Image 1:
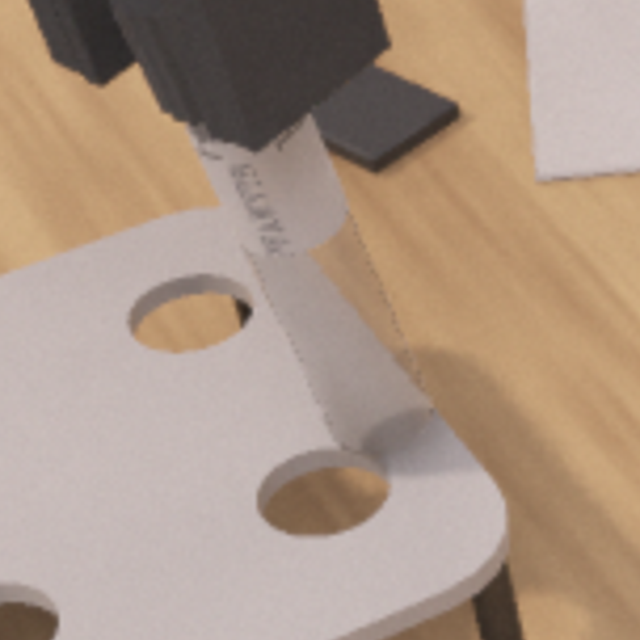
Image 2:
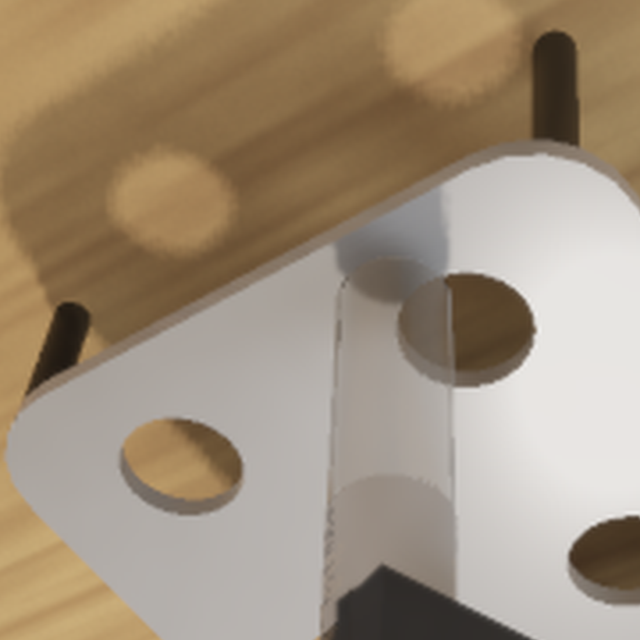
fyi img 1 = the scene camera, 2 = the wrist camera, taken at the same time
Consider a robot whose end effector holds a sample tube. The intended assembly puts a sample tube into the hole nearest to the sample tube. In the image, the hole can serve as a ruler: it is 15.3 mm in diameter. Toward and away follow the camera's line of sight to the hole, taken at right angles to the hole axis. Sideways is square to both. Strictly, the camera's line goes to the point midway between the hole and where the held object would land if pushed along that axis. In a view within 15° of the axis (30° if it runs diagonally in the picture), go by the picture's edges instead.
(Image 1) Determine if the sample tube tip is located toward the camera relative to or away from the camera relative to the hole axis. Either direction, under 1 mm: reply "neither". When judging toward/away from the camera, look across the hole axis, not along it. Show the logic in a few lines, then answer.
Image 1: leading end at (384, 422), hole at (323, 491)
Image 2: leading end at (393, 297), hole at (466, 331)
Let g be the gap along the axis, d the offset away from image 1's camera, and s the offset to the right in image 1
s ≈ 8.6 mm
In image 1 it looks 6.1 mm out along the axis: 0.75 g + 0.66 d - 0.01 s = 6.1
In image 2 it looks -7.8 mm across the axis (right is positive): -0.95 d - 0.31 s = -7.8
Solving: g = 3.5 mm, d = 5.4 mm
Answer: away

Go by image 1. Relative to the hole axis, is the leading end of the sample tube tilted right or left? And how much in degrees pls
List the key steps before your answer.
Leading end at (384, 422)
30 mm back along its center line: (295, 226)
If it were straight, that would be at (331, 214)
The difference has a component of 37.5 px left
At about 9.53 px/mm, that's 37.5 / 9.53 = 3.9 mm
Its rear end leans asin(3.9 / 30) = 7° that way, so its leading end points right
Answer: 7 degrees right
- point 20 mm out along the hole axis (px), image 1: (285, 358)
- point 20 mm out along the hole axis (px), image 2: (459, 448)
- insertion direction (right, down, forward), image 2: [0.09, -0.70, 0.70]
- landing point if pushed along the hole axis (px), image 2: (396, 278)
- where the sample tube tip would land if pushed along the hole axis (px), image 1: (390, 445)

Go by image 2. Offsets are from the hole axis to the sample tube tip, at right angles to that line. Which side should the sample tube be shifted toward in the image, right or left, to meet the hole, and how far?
Right, 8.0 mm
